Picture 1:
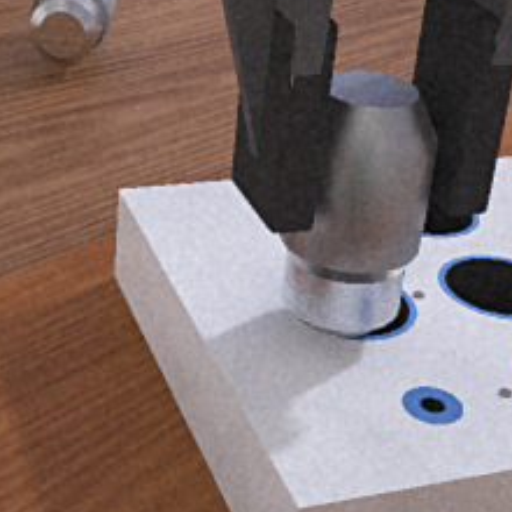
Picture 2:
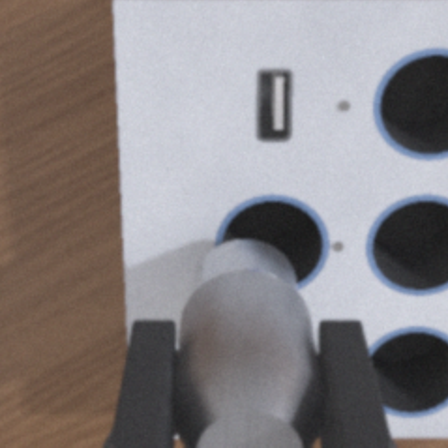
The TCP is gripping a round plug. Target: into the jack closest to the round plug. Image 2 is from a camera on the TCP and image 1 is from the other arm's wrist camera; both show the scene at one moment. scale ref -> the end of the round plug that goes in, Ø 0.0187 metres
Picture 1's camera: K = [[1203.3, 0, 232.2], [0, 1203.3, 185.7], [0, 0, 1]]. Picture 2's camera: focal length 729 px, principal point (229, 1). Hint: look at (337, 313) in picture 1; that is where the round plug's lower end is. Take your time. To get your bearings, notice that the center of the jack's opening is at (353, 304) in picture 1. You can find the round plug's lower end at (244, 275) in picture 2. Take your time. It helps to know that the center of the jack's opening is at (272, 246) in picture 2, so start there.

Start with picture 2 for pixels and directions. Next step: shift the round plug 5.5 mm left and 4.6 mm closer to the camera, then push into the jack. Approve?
No. That move goes the wrong way. Move the round plug 5.5 mm right and 4.6 mm closer to the camera. Then slide it straight in.
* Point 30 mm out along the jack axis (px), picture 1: (378, 138)
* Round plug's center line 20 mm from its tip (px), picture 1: (353, 202)
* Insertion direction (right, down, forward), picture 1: [-0.08, 0.89, 0.45]
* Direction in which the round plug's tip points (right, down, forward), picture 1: [-0.08, 0.89, 0.45]
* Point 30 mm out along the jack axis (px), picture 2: (283, 365)
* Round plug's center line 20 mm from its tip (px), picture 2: (246, 354)
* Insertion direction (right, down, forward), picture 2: [0.00, -0.25, 0.97]
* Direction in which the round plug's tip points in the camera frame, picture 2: [0.00, -0.25, 0.97]
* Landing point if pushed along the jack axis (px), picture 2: (243, 269)
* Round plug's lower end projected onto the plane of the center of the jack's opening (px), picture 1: (336, 324)
